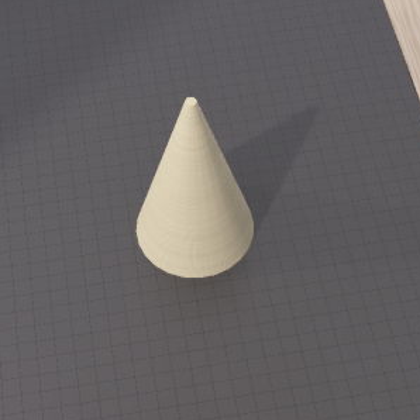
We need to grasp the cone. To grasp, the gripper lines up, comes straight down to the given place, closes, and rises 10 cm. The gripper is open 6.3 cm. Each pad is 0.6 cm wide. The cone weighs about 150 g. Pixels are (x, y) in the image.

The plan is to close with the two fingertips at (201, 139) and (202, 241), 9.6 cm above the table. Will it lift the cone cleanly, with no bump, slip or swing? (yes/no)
no
